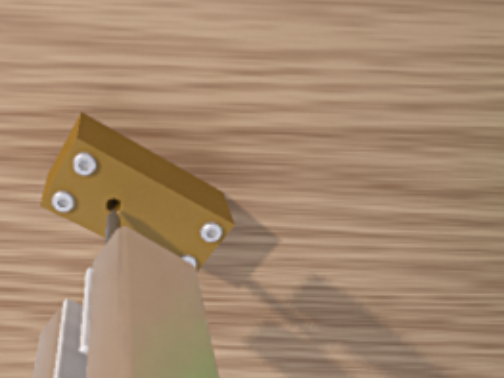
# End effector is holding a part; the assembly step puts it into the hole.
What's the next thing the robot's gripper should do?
It's lined up and straight, so push it straight in.
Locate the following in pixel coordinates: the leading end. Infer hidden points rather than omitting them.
(113, 209)
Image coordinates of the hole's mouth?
(113, 206)
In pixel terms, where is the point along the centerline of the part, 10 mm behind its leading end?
(113, 225)
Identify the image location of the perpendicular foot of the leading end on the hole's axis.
(113, 209)
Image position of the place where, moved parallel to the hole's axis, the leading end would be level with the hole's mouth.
(113, 206)
